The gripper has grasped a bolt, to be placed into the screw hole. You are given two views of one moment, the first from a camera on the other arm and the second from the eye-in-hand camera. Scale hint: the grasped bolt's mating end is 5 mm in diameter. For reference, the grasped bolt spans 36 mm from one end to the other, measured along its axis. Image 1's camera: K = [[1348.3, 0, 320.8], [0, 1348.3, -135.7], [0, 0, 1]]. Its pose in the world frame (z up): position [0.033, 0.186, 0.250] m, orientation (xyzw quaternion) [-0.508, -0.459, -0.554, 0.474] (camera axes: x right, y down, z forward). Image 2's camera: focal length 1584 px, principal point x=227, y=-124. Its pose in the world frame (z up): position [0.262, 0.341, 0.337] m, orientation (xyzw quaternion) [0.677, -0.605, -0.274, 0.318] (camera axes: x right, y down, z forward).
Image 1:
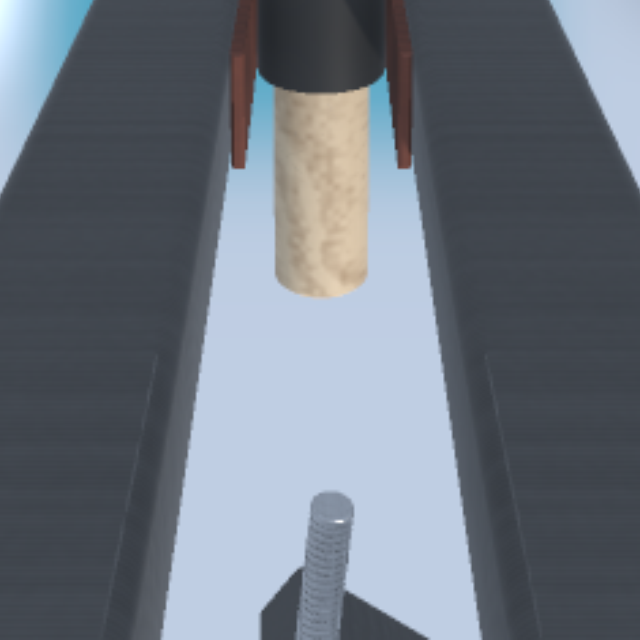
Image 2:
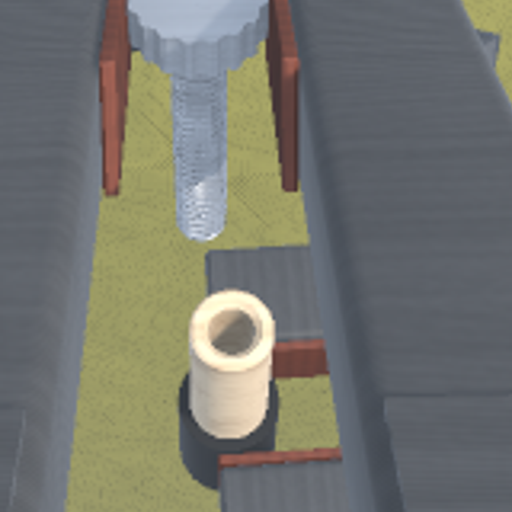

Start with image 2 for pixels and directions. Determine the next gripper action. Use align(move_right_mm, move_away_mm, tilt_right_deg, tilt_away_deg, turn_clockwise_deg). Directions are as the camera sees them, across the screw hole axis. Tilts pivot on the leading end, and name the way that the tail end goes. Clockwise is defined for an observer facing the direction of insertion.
align(3.4, 1.6, 1, -6, 0)
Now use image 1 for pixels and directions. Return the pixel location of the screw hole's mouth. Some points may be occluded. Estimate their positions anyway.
x=321, y=274
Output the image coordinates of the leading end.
x=332, y=504
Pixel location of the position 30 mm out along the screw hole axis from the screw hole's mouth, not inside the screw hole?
x=321, y=523
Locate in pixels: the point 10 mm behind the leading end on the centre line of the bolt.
x=323, y=580
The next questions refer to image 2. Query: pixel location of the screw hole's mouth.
x=231, y=328
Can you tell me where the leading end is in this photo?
x=201, y=220
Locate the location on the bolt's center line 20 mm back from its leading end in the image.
x=199, y=99
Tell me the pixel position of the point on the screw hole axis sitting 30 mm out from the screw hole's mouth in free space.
x=236, y=209
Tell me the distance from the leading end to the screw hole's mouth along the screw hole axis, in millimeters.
30.6
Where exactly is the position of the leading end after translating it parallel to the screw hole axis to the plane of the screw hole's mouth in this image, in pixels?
x=201, y=341
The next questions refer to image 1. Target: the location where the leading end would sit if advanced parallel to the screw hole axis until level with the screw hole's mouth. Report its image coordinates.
x=333, y=257
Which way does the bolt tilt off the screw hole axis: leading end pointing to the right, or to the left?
right
